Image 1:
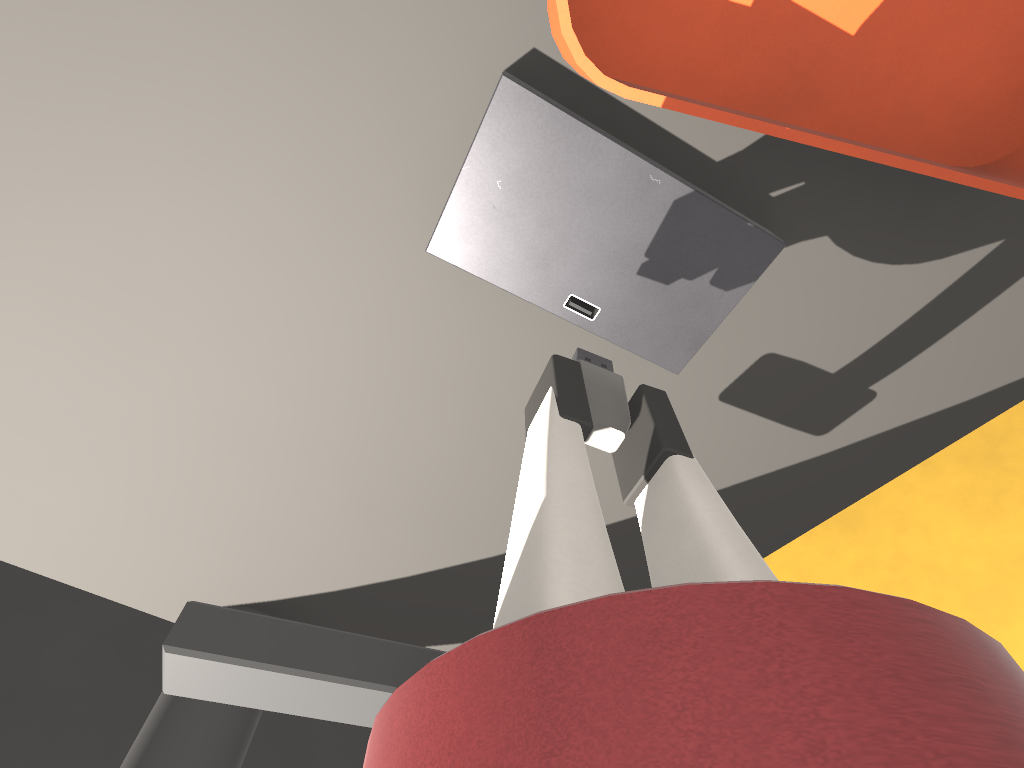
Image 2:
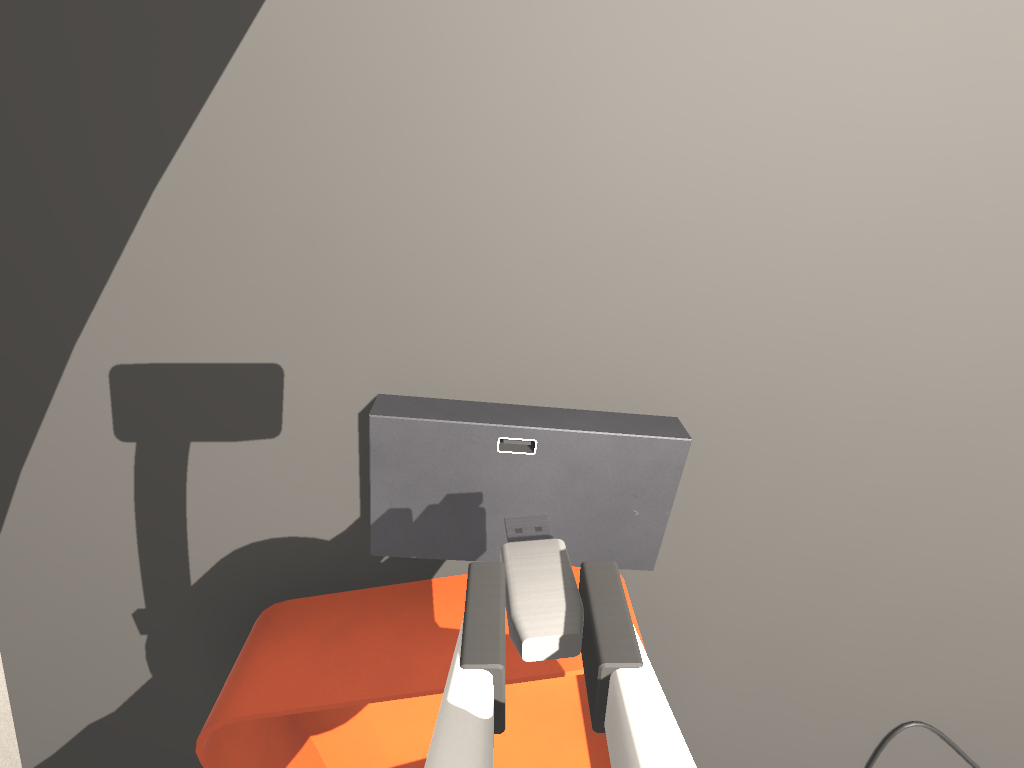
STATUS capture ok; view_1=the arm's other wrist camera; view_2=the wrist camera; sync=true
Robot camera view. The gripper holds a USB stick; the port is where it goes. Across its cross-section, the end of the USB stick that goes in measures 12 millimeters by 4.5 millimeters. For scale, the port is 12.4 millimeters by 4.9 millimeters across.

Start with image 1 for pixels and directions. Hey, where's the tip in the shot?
(591, 359)
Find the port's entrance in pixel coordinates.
(582, 307)
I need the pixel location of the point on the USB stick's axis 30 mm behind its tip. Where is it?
(596, 414)
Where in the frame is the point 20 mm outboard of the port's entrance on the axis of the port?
(587, 332)
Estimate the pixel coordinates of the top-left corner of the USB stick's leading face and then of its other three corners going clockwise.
(577, 346), (612, 360), (606, 372), (571, 358)
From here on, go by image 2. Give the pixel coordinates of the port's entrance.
(517, 445)
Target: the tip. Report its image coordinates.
(525, 522)
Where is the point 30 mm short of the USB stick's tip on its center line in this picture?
(544, 611)
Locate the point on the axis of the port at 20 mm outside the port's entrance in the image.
(519, 480)
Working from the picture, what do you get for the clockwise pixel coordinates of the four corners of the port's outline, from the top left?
(499, 438), (535, 441), (533, 453), (498, 450)
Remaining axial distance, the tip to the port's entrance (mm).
39.0 mm
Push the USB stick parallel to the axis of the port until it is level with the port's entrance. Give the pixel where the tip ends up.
(518, 446)
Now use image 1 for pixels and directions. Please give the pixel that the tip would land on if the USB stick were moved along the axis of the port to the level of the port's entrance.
(580, 306)
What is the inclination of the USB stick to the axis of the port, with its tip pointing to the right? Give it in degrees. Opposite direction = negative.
4
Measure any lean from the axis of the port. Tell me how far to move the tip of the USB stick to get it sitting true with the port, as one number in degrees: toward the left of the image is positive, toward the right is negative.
4°
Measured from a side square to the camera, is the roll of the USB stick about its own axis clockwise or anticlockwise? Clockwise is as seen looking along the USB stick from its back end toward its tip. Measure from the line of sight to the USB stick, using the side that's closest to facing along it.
Clockwise
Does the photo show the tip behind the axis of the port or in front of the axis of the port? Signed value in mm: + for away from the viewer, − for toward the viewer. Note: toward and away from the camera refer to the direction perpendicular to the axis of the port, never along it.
-0.7
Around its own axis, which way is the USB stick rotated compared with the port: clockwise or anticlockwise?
Anticlockwise
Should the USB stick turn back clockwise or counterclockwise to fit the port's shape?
clockwise
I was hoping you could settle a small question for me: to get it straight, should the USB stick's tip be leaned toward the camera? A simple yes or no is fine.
Yes
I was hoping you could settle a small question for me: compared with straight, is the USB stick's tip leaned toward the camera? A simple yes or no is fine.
No
